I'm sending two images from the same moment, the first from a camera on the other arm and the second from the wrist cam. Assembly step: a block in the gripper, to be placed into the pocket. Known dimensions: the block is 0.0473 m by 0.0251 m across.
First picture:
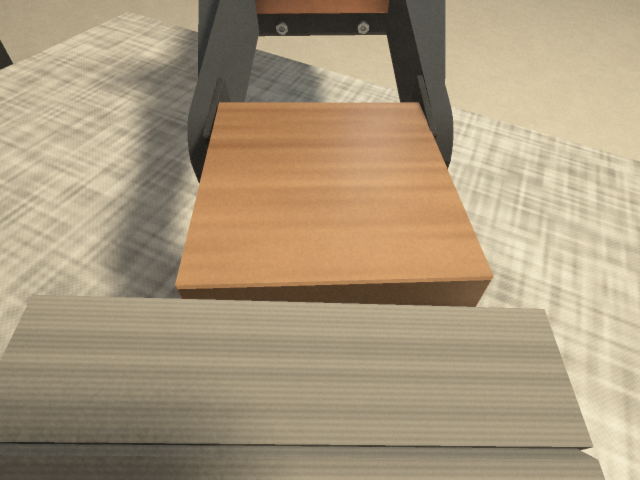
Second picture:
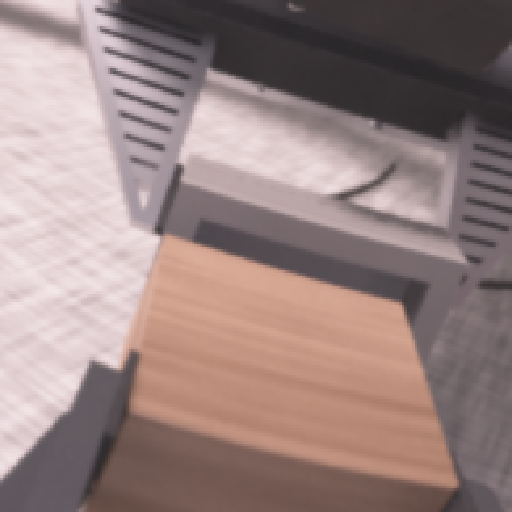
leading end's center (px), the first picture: (334, 326)
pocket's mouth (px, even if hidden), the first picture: (296, 356)
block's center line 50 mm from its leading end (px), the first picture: (319, 153)
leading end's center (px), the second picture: (262, 323)
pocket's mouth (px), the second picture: (295, 309)
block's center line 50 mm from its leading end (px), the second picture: (266, 502)
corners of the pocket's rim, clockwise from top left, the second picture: (200, 217), (430, 283), (384, 389), (161, 329)
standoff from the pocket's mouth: 6.1 mm
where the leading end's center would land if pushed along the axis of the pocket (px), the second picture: (262, 310)
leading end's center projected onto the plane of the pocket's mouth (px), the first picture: (334, 361)
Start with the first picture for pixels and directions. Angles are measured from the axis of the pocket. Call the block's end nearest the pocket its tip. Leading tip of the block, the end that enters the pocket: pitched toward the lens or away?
Toward the lens
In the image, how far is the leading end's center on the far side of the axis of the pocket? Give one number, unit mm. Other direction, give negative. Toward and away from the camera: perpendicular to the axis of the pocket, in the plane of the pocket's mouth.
+2.4
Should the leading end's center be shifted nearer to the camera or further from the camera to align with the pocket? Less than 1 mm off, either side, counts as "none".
nearer
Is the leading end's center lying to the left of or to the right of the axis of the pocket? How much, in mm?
right, 6.2 mm
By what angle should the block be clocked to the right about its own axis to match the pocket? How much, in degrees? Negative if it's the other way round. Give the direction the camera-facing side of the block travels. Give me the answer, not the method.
+1.7
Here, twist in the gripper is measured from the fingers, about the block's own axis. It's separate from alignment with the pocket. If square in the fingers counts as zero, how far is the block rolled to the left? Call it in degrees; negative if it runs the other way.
-2.3
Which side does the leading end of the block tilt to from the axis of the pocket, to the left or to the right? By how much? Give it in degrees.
right, 3.1 degrees
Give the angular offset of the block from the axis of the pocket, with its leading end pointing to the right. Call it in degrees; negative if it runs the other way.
+3.1
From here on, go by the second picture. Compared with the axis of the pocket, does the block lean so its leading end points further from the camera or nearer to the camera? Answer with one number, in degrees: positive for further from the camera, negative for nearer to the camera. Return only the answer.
-7.3
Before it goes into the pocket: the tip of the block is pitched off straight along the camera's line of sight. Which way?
Toward the lens
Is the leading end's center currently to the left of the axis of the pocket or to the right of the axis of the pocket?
left
